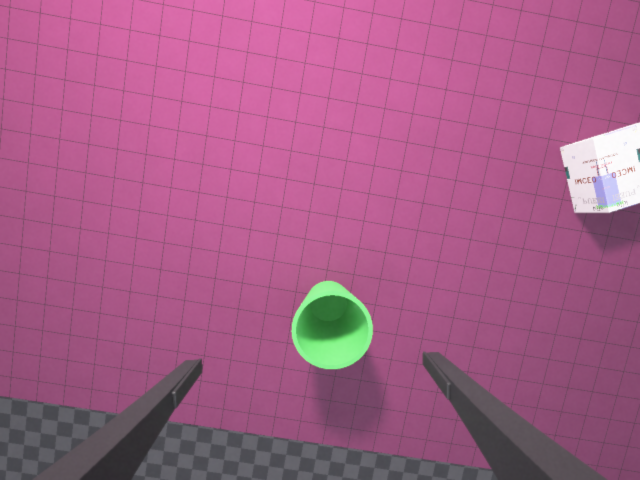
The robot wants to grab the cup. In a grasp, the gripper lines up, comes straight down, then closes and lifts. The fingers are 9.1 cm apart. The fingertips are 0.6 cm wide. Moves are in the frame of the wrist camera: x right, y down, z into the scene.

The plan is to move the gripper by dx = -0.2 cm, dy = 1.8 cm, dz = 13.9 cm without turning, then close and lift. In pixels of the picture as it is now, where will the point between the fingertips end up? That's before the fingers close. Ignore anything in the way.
(314, 316)

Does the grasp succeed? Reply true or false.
false

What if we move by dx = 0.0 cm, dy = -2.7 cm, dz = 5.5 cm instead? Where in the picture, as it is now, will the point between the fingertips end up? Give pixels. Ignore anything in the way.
(315, 279)

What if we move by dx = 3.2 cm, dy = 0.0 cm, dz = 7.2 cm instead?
(363, 315)
